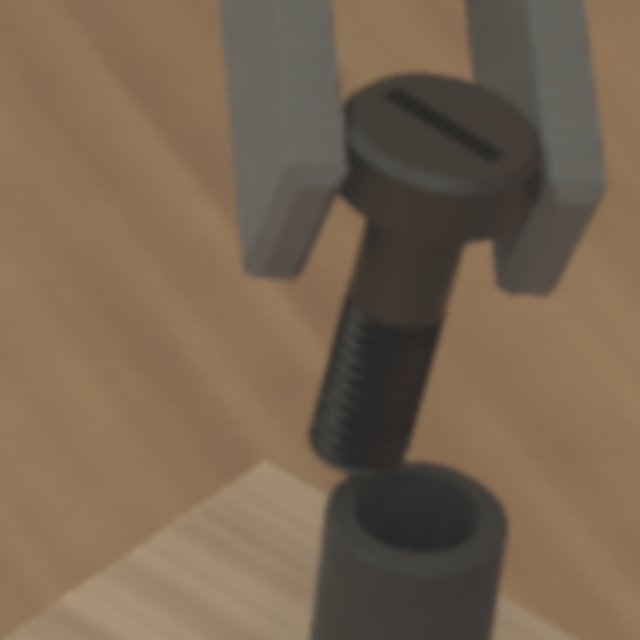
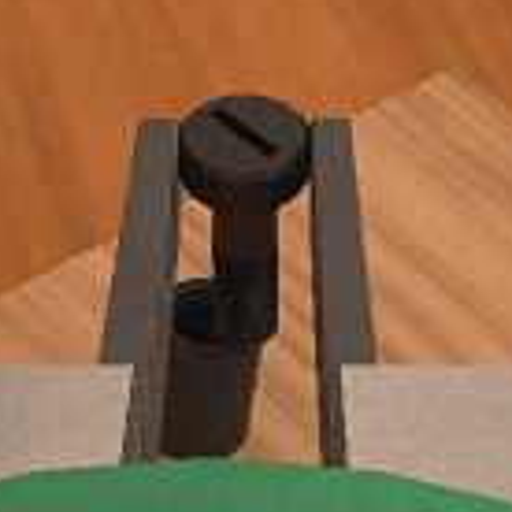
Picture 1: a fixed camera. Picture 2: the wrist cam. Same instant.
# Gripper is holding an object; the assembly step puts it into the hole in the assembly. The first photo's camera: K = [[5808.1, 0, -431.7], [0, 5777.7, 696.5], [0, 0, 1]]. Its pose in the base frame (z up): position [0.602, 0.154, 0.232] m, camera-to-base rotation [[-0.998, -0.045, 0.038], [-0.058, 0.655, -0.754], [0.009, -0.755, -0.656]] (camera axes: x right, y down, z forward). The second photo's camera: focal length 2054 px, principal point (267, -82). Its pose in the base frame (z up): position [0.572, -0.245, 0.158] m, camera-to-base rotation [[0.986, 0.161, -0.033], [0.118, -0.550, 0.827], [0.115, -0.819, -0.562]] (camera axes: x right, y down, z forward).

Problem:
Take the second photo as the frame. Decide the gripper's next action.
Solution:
Swing the object's top 7 degrees to the right, pivoting on its tip. Shift the object 3.5 mm to the left and 2.9 mm away from the viewer. Then guide it straight in.

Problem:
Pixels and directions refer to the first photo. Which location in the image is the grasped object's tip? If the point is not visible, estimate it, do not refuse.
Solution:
(356, 448)

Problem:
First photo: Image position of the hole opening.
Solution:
(417, 512)

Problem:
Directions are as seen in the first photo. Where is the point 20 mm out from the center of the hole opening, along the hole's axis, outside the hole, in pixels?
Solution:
(454, 234)

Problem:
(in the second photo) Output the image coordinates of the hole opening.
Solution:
(208, 315)

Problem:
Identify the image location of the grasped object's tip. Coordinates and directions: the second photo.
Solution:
(245, 326)

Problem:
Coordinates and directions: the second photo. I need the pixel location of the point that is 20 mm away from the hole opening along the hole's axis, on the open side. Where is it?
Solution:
(231, 152)

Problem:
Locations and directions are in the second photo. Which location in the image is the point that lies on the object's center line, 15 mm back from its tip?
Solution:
(244, 202)

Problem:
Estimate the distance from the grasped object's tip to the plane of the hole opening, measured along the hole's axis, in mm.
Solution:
2.3

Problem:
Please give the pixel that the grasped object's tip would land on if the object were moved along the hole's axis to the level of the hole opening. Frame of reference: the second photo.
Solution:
(243, 344)

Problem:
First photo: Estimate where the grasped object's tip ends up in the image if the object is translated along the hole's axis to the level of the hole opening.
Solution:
(352, 479)
